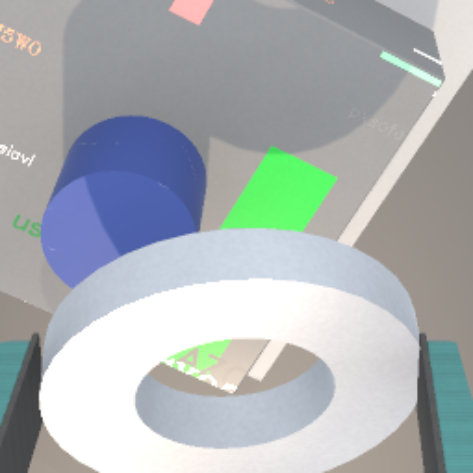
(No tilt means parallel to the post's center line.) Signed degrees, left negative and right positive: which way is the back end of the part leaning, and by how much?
+9°
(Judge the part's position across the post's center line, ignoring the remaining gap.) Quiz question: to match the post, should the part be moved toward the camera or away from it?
Toward it
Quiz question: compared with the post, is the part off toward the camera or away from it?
Away from it
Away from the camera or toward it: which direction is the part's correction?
Toward the camera.
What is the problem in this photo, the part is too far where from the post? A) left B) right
B
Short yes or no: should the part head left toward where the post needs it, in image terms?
Yes
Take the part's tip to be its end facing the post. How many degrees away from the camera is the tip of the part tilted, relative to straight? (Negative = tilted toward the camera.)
-16°
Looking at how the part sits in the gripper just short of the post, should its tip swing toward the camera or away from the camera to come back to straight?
Its tip should swing 16° away from the camera.
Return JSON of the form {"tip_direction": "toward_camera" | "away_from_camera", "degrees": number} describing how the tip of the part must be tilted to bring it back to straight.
{"tip_direction": "away_from_camera", "degrees": 16}
